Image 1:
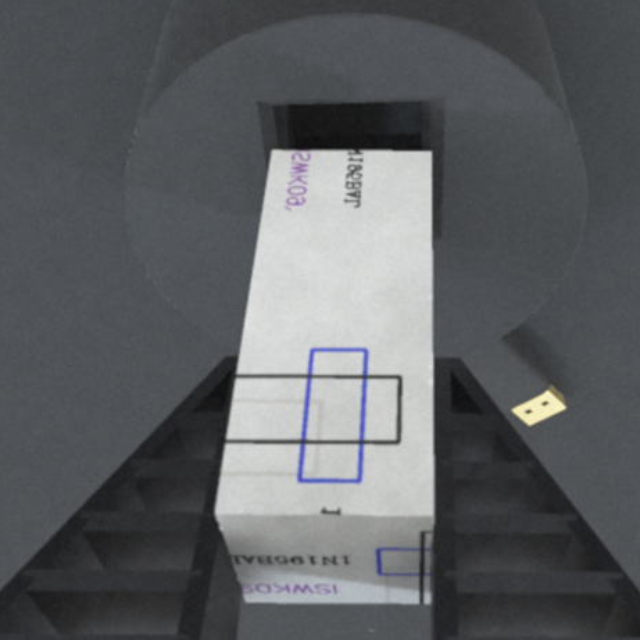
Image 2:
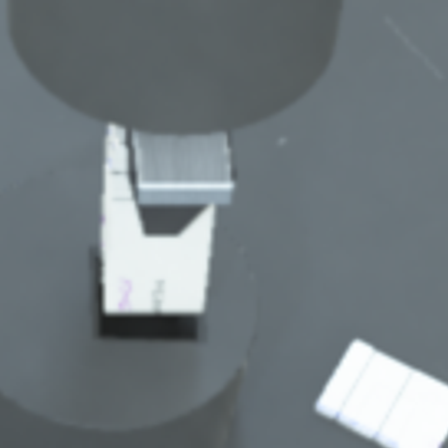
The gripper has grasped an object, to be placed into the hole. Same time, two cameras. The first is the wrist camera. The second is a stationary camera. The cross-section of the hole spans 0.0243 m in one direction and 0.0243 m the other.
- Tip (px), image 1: (355, 208)
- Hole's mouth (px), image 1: (355, 175)
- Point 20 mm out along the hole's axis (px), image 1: (356, 258)
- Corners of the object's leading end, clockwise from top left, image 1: (272, 149), (431, 150), (429, 261), (288, 260)
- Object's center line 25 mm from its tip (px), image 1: (347, 333)
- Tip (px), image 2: (151, 273)
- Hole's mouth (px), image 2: (147, 293)
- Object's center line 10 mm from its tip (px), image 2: (153, 247)
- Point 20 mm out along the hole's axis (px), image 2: (157, 245)
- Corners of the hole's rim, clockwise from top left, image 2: (97, 252), (193, 255), (199, 336), (100, 333)
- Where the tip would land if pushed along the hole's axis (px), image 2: (147, 293)
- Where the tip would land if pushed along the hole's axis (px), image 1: (355, 175)
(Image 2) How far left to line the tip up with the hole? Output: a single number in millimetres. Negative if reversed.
-0.1
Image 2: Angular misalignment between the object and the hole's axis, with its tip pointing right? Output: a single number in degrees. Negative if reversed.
+5
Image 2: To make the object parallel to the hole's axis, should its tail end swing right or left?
Right
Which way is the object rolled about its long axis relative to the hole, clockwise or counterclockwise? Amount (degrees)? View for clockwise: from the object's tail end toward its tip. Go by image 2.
0°
